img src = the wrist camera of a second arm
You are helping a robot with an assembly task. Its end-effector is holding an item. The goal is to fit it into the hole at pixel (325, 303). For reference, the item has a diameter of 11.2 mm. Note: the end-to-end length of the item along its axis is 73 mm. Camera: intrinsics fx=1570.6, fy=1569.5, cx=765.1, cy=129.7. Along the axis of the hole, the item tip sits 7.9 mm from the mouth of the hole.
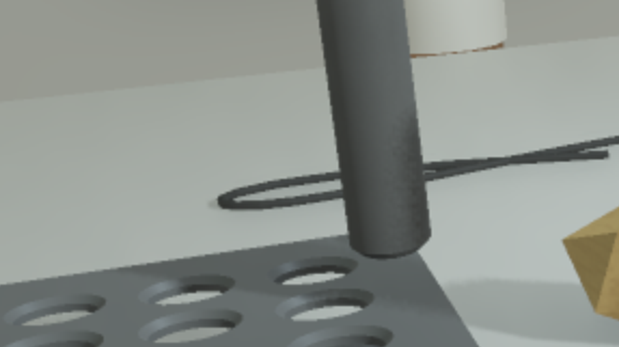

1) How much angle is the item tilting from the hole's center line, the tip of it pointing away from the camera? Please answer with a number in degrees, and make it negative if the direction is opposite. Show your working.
Tip at (391, 246)
30 mm back along its center line: (365, 40)
If it were straight, that would be at (368, 34)
The difference has a component of 3.8 px closer to the camera
At about 1.07 px/mm, that's 3.8 / 1.07 = 3.6 mm
Its back end leans asin(3.6 / 30) = 7° that way, so its tip points farther from the camera
Final answer: 7
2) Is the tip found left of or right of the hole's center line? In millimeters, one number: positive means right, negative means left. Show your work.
Tip at (391, 246), hole at (325, 303)
Gap along the axis ≈ 7.9 mm
Pushed straight in, it lands at (397, 300)
Its miss has a component of 72.1 px right
Scale that way ≈ 7.34 px/mm
Offset = 72.1 / 7.34 = 9.8 mm
Final answer: 9.8
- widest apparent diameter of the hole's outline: 84 px
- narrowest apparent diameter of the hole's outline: 24 px
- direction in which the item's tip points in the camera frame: [0.04, 0.94, 0.33]
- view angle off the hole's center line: 73 deg
